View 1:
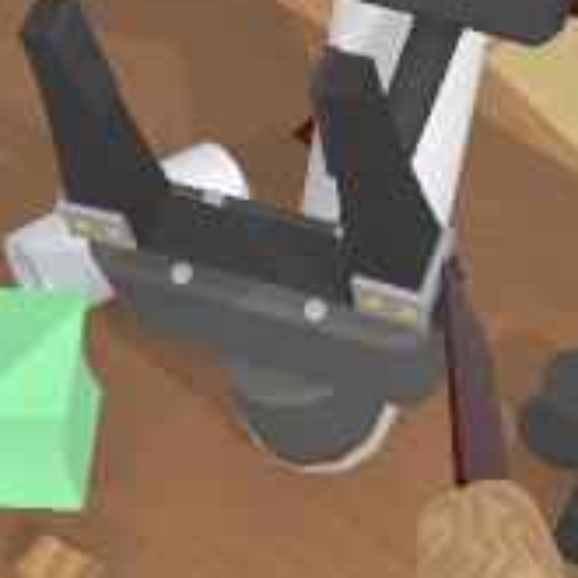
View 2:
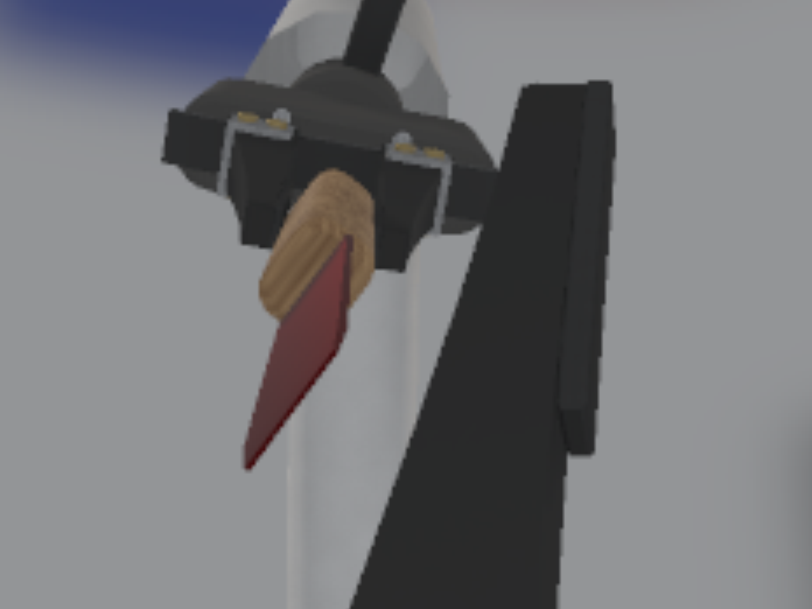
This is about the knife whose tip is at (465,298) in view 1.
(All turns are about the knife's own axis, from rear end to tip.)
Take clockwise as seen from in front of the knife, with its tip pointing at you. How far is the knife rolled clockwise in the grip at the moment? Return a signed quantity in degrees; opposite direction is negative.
27
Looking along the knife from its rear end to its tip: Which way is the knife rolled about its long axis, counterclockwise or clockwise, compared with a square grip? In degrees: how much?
counterclockwise, 27°
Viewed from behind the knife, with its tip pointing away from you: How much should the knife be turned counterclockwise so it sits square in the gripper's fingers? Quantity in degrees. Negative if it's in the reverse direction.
-27
